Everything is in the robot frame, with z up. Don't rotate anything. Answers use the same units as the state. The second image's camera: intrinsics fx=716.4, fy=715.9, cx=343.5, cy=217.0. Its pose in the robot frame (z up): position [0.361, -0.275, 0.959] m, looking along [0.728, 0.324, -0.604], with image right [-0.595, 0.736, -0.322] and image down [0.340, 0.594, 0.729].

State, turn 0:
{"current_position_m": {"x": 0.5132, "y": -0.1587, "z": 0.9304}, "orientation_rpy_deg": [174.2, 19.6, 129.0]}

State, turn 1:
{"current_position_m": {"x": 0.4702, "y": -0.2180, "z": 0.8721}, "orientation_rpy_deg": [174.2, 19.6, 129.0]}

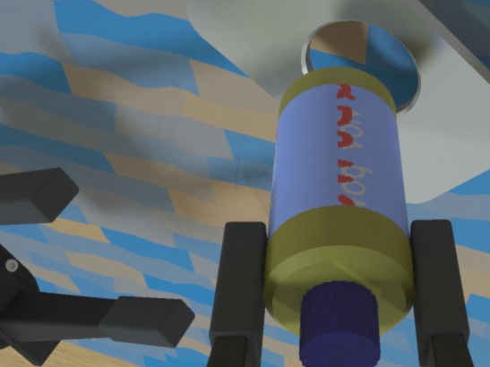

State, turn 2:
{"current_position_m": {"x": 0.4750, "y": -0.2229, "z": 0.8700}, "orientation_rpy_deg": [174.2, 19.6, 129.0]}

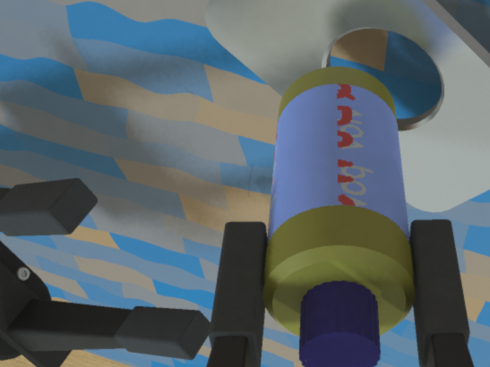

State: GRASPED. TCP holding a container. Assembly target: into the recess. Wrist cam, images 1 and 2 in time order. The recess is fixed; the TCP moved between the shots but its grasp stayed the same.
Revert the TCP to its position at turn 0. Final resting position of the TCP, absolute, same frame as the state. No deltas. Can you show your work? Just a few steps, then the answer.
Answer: Now at {"x": 0.4750, "y": -0.2229, "z": 0.8700}
Move by {"x": 0.0382, "y": 0.0642, "z": 0.0604}
x: 0.4750 + 0.0382 = 0.5132
y: -0.2229 + 0.0642 = -0.1587
z: 0.8700 + 0.0604 = 0.9304
Answer: {"x": 0.5132, "y": -0.1587, "z": 0.9304}
